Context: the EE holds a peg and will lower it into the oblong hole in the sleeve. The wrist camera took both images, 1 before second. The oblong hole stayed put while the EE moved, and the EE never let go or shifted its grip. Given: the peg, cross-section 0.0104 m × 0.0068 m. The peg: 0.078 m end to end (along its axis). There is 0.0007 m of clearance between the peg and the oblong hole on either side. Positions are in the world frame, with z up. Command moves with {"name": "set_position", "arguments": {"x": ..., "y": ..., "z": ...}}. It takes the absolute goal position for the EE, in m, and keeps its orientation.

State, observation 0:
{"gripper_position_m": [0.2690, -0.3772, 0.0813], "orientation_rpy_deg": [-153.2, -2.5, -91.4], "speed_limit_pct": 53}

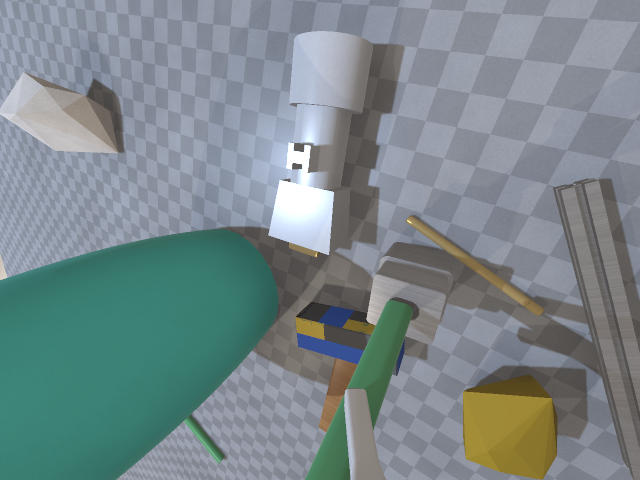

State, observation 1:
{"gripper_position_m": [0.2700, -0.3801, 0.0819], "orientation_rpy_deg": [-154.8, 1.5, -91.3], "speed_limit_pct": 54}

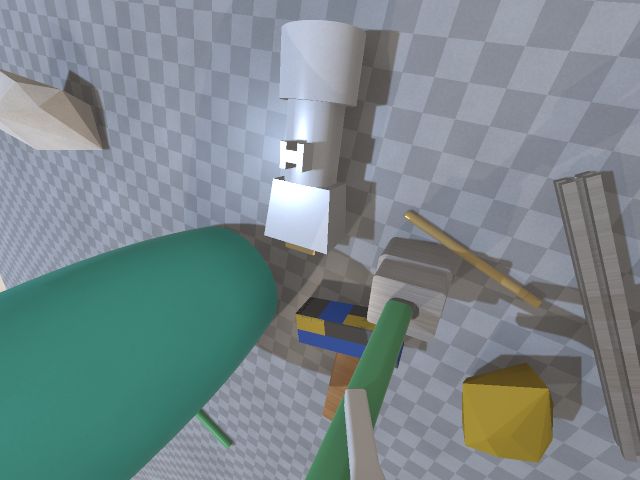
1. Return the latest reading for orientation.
[-154.8, 1.5, -91.3]
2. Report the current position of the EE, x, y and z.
[0.2700, -0.3801, 0.0819]
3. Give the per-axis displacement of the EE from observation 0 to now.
[0.0010, -0.0029, 0.0006]
